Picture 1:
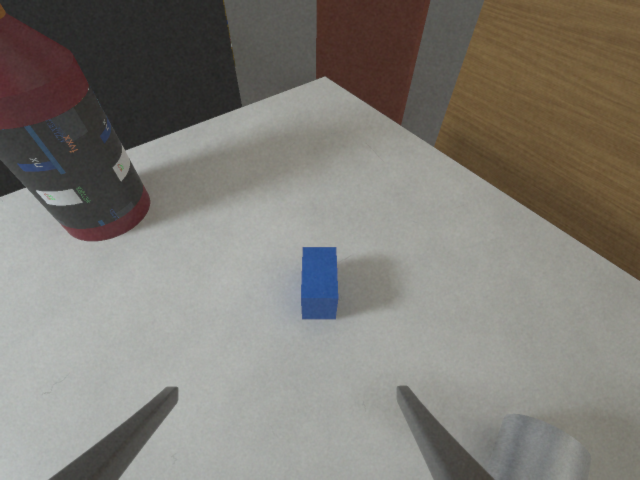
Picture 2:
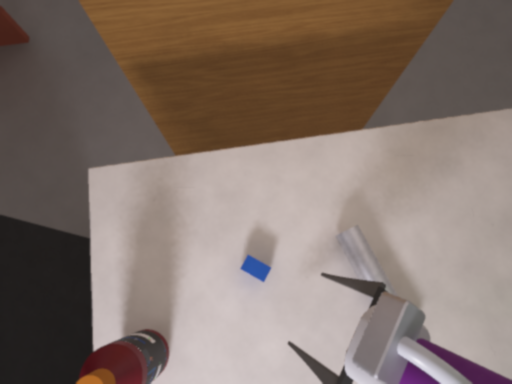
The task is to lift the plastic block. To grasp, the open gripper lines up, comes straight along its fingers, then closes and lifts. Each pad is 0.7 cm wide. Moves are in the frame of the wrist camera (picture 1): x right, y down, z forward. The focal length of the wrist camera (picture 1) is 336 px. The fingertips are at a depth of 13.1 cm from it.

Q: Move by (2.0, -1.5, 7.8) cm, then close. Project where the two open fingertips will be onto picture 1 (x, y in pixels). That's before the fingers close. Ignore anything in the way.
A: (263, 312) and (399, 312)

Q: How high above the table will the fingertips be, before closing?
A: 0.9 cm

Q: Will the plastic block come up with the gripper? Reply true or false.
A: false
